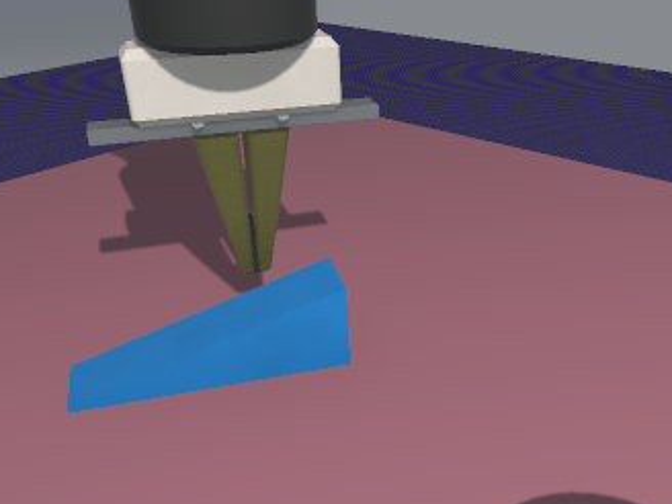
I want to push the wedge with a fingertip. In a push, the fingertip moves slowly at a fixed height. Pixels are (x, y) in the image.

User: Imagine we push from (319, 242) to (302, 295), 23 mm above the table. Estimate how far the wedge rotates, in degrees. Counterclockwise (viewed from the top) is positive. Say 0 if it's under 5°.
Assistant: -9

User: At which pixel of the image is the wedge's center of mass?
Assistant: (246, 337)
